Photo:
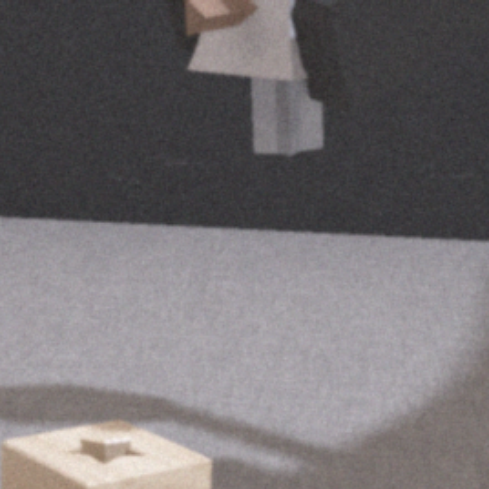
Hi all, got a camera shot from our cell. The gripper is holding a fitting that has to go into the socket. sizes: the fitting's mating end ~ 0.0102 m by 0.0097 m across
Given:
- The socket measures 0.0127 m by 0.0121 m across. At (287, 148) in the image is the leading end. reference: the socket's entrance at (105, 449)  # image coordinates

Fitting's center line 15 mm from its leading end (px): (284, 46)
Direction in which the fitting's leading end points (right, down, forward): [0.09, 0.92, 0.39]
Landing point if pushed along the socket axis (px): (269, 418)
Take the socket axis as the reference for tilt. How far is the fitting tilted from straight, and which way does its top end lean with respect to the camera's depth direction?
5 degrees, top end toward the camera
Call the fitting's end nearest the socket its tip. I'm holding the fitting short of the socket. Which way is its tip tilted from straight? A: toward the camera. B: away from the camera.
B
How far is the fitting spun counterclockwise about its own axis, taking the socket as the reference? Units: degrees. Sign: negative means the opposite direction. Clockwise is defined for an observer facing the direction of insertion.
0
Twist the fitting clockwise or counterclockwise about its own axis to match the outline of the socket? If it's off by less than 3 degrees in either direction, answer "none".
none
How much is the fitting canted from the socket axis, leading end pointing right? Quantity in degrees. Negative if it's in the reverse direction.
6
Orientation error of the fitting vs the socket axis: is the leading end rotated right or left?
Right
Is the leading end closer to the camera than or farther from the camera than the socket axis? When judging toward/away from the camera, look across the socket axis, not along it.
Farther
